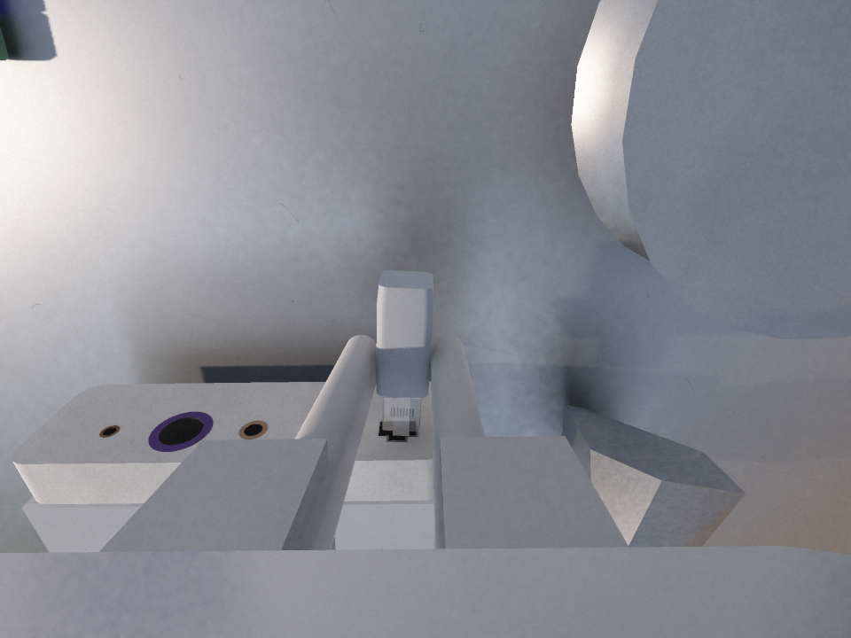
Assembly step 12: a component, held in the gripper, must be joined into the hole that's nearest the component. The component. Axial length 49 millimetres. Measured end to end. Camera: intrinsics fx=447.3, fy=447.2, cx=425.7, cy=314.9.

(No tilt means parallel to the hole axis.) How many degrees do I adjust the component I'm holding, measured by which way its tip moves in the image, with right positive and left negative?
3.9°

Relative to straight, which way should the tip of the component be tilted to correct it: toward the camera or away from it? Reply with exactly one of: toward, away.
away

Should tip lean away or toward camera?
away

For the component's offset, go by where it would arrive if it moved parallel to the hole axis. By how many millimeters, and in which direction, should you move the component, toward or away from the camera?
0.8 mm away from the camera

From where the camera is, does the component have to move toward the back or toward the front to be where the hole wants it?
back

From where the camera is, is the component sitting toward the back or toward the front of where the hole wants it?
front

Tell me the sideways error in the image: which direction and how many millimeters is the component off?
Right, 1.3 mm

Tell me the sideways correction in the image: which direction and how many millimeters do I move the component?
Left, 1.3 mm
